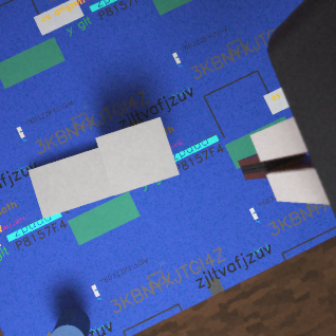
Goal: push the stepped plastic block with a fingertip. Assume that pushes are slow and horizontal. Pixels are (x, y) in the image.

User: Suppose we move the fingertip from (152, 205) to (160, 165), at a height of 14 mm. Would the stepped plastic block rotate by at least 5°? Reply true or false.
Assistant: true
